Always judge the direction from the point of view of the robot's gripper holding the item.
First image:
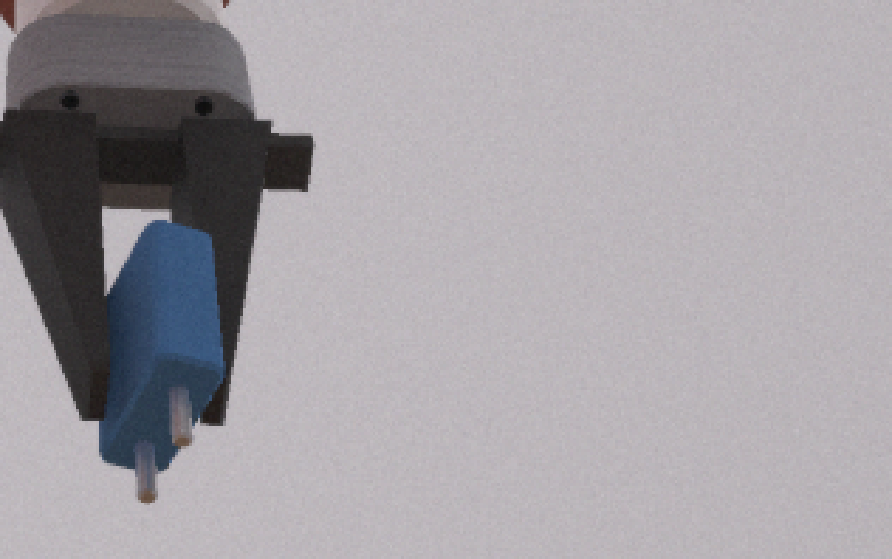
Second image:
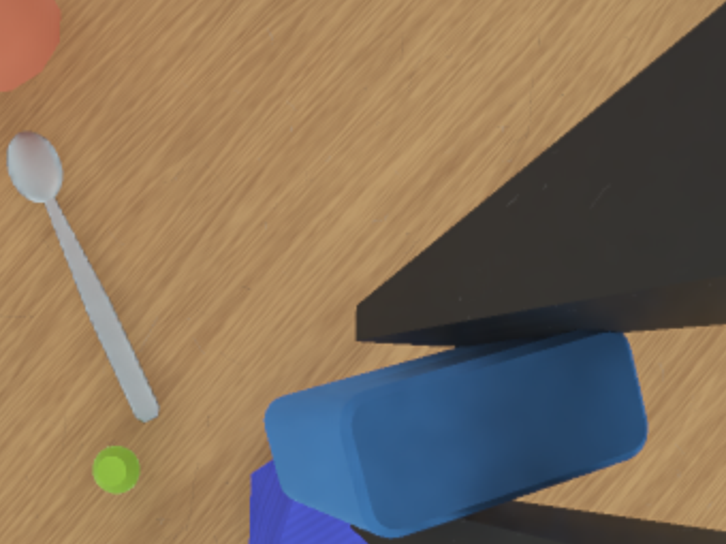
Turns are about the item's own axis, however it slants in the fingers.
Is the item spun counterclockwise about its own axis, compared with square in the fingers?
Yes
